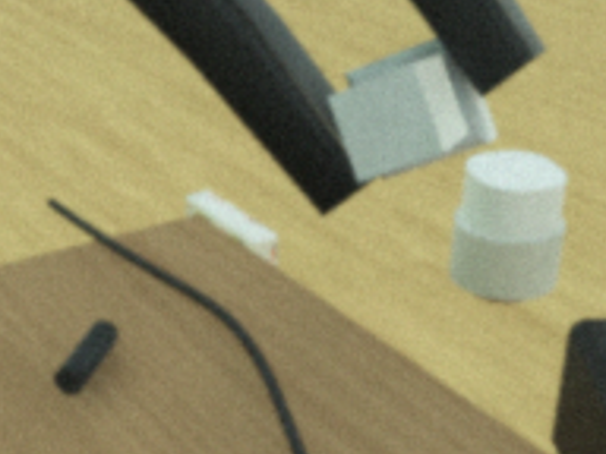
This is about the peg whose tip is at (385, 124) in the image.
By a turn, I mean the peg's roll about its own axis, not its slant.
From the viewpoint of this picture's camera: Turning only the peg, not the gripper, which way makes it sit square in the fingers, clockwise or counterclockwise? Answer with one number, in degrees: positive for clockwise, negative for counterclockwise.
-17.2

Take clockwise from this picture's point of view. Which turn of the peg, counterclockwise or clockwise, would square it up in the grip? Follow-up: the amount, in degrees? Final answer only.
17.2° counterclockwise

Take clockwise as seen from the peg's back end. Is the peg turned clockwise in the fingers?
no

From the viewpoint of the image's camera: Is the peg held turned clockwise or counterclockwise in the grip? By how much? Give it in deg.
17.2° clockwise

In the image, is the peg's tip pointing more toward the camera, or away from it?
toward
